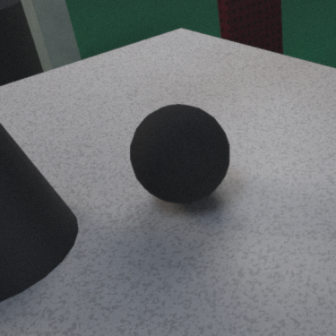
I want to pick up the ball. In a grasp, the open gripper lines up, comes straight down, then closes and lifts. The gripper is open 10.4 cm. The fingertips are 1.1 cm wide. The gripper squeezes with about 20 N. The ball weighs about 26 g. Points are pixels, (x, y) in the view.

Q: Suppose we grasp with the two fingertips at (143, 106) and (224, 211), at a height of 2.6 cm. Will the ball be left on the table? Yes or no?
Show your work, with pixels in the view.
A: Way in: clear.
The fingers overlap it by 1.8 cm from their tips.
Width at the pads: 4.1 cm
Once gripped, the pads press on it about 10° from head-on.
Weight: about 26 g
Center of mass: (180, 154), 0.2 cm horizontally from the middle of where it's gripped
The pads can hold that.
Answer: No
